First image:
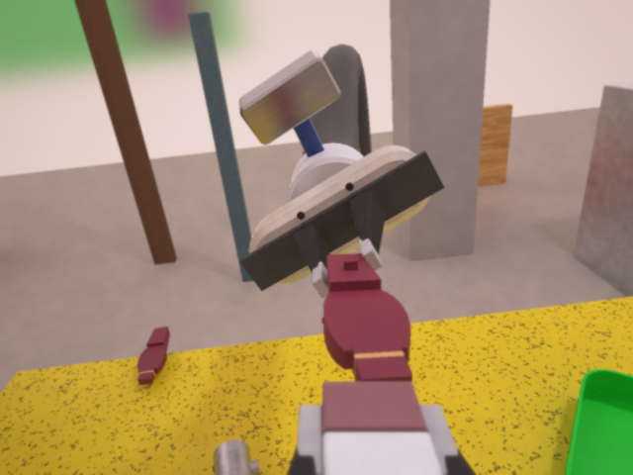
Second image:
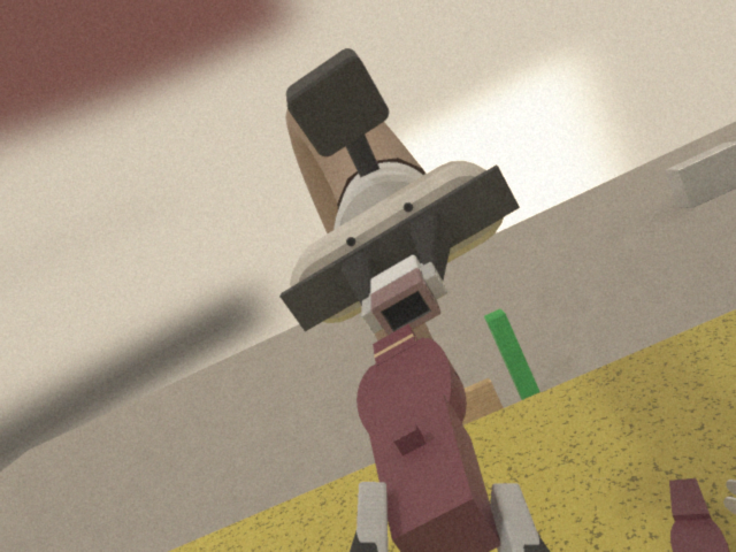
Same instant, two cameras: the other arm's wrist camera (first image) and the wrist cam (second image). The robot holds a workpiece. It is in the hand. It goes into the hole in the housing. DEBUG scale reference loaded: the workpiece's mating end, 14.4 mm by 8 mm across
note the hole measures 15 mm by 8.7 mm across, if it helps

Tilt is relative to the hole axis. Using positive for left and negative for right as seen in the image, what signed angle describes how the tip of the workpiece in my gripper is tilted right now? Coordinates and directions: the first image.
-4°
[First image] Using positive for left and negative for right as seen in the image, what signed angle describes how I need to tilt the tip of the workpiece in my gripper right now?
4°
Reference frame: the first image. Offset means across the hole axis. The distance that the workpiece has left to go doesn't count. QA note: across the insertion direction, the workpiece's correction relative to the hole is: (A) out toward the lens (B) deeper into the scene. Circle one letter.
A
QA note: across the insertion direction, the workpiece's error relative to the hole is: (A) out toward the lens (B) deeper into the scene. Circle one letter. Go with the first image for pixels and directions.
B
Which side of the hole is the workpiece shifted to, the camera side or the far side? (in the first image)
The far side, 5 mm.
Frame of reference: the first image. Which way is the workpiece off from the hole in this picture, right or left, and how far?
Right, 6 mm
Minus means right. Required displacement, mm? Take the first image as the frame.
6 mm
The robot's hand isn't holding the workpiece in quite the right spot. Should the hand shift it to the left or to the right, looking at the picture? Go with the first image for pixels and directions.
It should shift it to the left.
